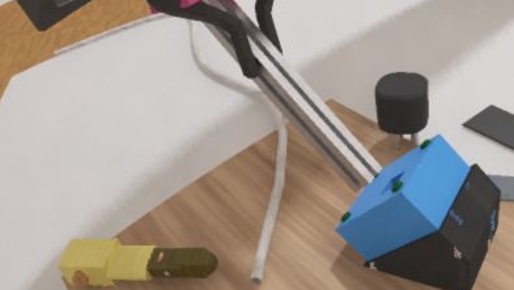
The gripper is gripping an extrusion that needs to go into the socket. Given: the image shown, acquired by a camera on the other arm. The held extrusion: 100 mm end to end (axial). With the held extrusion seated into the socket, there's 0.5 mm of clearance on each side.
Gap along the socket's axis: 12 mm
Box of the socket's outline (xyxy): [379, 170, 405, 195]

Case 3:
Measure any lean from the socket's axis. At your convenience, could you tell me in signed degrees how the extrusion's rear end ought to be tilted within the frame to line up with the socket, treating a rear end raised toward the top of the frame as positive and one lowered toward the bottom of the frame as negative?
-2°

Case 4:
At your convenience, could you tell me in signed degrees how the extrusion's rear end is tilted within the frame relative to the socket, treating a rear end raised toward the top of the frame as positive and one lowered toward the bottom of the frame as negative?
+2°
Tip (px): (368, 180)
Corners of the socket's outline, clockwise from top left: (390, 179), (405, 170), (395, 186), (379, 195)
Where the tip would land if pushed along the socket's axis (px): (389, 201)

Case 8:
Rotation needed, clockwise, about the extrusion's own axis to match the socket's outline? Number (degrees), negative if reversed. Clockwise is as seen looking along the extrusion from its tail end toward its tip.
1
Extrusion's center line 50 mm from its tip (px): (280, 82)
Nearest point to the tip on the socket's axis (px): (373, 163)

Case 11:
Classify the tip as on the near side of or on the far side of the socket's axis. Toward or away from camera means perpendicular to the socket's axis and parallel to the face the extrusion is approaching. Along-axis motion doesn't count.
Near side
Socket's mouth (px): (392, 183)
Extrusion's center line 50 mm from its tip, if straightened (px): (276, 85)
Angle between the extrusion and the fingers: 33°
